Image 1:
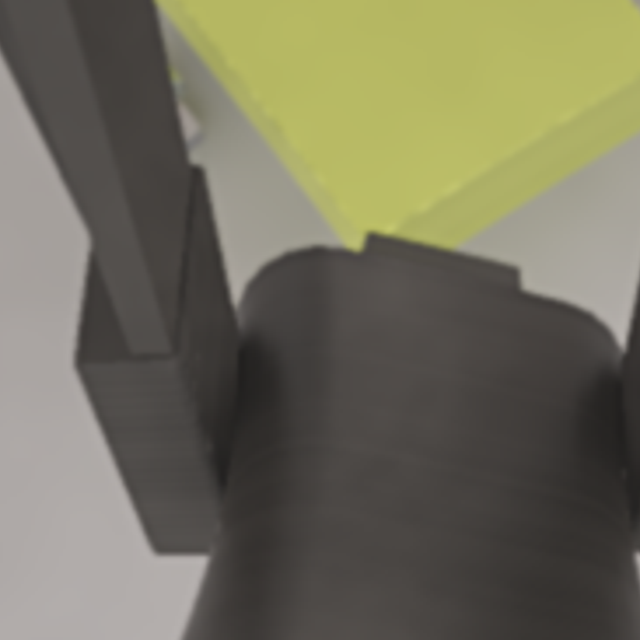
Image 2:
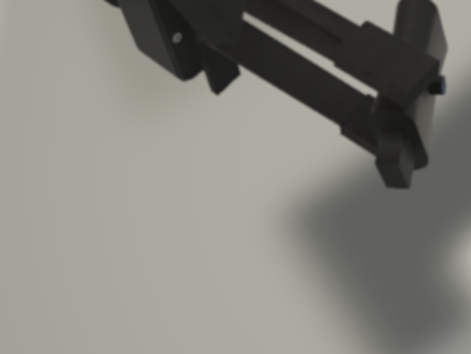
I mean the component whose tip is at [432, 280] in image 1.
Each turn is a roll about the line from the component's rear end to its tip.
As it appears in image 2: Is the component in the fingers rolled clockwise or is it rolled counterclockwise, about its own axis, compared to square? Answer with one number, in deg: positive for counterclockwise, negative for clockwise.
15

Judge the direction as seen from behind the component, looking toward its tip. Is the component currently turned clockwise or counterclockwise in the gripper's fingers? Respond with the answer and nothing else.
Clockwise

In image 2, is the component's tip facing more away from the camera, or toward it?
Toward

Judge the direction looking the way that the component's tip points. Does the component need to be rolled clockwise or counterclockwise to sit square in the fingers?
Counterclockwise
